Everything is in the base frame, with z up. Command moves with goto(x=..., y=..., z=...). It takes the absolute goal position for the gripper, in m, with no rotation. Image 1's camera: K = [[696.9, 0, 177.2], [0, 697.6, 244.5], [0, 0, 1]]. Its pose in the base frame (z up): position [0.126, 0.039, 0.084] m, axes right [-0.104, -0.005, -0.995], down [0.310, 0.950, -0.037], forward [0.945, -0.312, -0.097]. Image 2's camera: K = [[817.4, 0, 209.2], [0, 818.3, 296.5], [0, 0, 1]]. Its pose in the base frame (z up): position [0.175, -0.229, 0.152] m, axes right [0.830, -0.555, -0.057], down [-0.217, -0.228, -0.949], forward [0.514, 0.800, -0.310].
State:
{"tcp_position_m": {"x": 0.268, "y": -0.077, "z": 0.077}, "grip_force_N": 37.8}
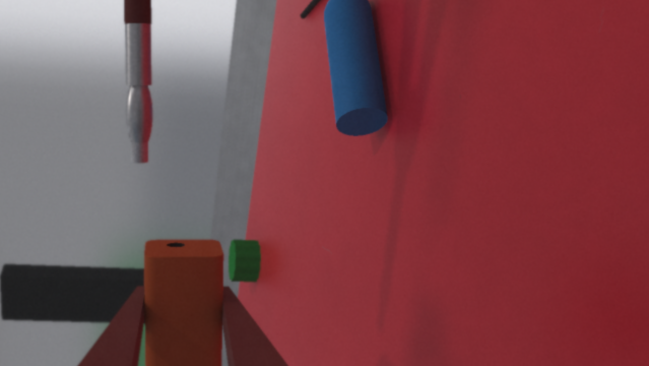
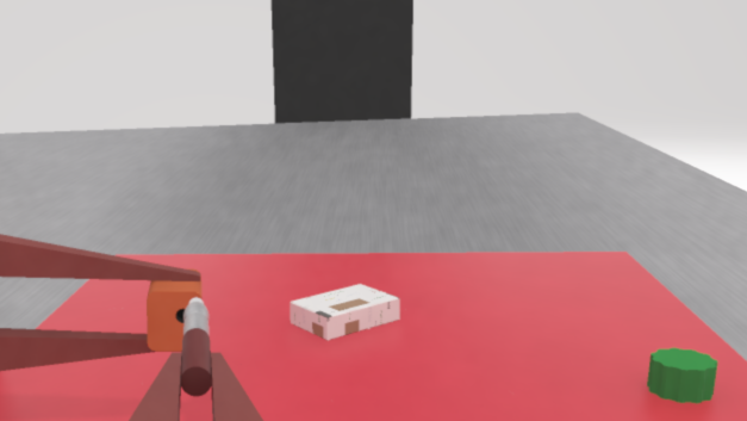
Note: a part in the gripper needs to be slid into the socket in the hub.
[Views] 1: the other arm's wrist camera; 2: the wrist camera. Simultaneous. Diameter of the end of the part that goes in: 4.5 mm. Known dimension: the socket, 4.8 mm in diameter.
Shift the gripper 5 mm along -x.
goto(x=0.263, y=-0.077, z=0.077)

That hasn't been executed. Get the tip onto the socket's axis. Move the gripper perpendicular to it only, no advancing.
goto(x=0.264, y=-0.075, z=0.068)
